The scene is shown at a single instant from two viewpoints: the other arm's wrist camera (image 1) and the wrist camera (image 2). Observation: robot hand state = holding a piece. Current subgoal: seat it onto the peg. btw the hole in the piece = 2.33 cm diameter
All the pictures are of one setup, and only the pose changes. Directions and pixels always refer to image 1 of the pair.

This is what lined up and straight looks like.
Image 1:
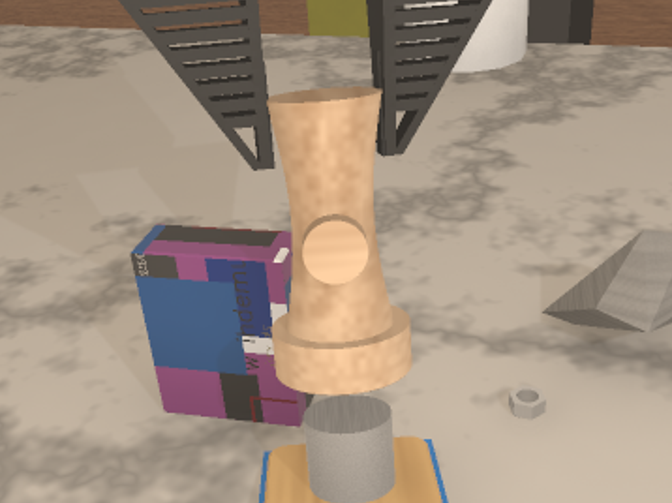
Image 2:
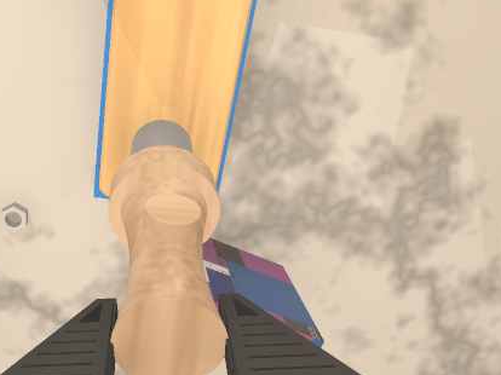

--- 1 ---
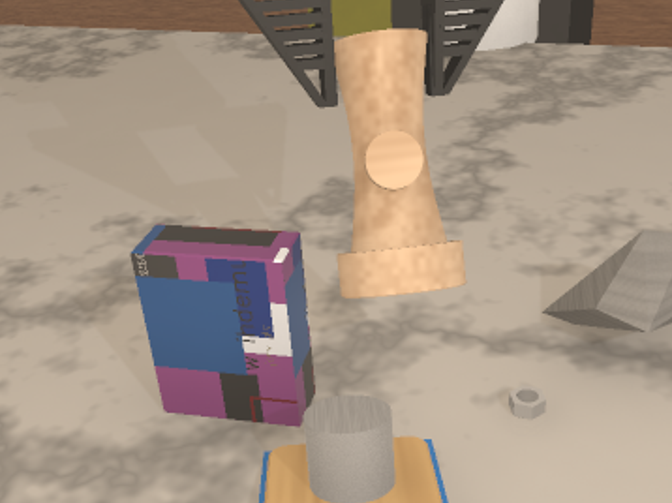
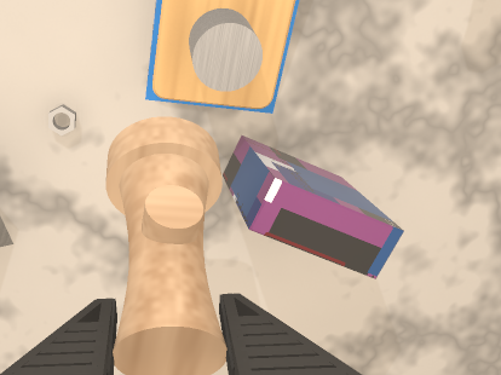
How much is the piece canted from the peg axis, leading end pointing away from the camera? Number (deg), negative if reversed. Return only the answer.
-15
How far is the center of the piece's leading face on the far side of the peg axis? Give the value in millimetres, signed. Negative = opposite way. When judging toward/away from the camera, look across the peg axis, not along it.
28.1
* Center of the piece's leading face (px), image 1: (403, 290)
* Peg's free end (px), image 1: (347, 413)
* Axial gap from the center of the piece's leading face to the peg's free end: 23.0 mm

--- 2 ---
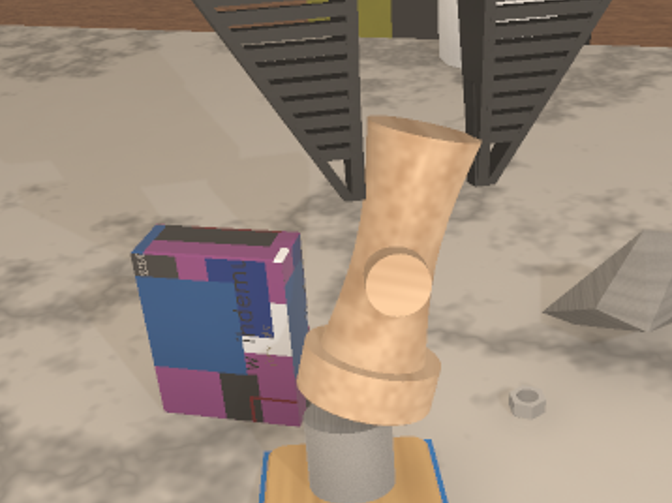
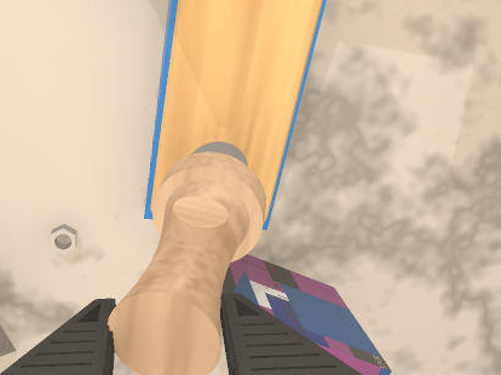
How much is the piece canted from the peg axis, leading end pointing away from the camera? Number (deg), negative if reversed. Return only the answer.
0
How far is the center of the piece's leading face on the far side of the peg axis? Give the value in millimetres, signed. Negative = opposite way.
-2.5
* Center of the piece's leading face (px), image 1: (363, 393)
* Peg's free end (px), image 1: (347, 413)
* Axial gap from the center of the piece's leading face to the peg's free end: 6.5 mm

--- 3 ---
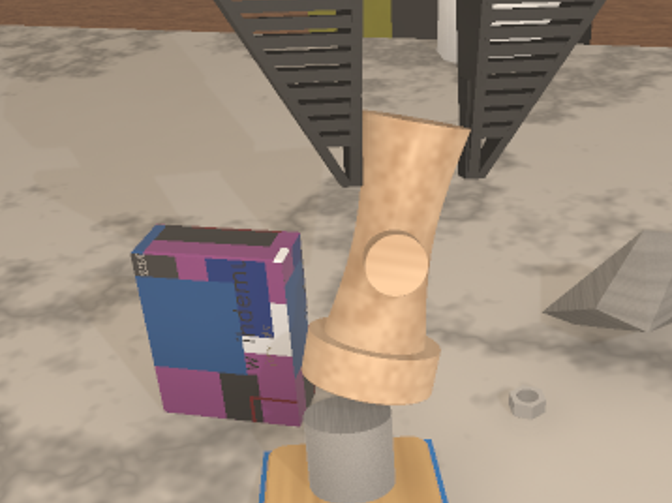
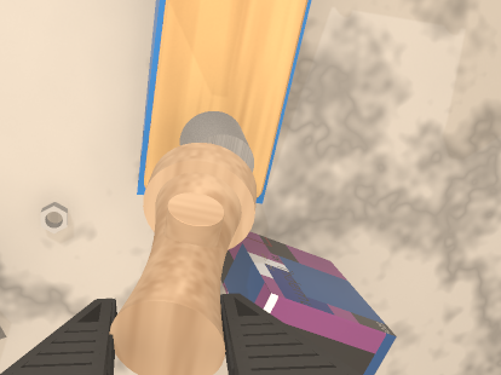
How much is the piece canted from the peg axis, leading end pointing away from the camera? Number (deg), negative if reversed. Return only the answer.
-4
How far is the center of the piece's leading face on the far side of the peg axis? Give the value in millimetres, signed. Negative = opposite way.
5.7
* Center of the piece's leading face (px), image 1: (366, 380)
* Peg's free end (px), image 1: (347, 413)
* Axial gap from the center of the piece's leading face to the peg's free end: 6.5 mm
